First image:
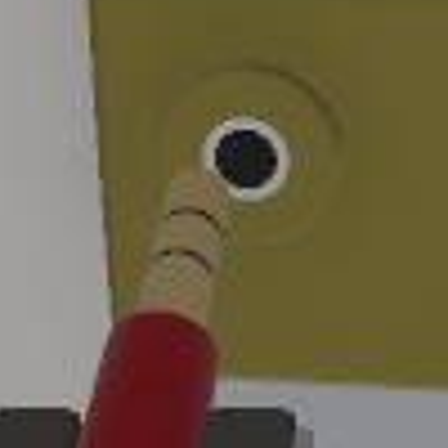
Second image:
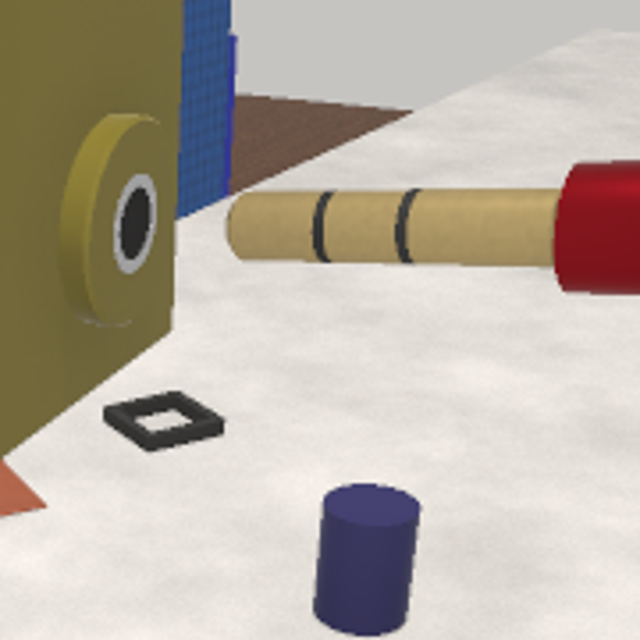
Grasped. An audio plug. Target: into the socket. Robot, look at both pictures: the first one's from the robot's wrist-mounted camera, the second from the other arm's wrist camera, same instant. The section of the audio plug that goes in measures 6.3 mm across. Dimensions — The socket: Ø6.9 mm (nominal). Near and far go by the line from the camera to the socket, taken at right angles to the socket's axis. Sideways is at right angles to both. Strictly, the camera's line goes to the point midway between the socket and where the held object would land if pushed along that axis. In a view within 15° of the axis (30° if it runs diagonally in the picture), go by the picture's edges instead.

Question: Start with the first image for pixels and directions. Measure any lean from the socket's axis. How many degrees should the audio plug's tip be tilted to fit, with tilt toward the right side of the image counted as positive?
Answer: 9°
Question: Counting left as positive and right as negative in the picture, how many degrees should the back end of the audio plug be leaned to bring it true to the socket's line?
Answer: 9°
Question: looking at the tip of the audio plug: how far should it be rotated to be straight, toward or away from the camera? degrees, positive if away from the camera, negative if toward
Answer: +4°
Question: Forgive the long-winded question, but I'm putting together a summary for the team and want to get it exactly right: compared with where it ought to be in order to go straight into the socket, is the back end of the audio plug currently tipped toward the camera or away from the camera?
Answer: Away
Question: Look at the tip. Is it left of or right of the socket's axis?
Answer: Left
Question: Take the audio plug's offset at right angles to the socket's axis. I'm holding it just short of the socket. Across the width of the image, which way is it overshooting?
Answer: To the left.
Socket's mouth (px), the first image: [245, 159]
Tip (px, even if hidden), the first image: [200, 189]
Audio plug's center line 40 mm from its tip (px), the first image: [146, 428]
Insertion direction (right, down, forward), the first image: [0.10, -0.47, 0.88]
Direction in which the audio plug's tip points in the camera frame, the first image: [0.00, -0.59, 0.81]
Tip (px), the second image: [236, 226]
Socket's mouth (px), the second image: [135, 223]
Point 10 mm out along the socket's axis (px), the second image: [235, 235]
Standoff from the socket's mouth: 9.0 mm
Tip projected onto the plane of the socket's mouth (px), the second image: [148, 215]
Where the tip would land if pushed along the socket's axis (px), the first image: [219, 158]
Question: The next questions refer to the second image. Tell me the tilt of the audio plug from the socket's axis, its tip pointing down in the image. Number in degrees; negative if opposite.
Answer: 6
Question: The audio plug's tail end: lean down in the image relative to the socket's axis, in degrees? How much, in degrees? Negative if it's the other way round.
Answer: -6
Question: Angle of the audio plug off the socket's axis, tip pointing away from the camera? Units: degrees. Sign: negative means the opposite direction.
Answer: 8
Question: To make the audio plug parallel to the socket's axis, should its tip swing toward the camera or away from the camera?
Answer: Toward
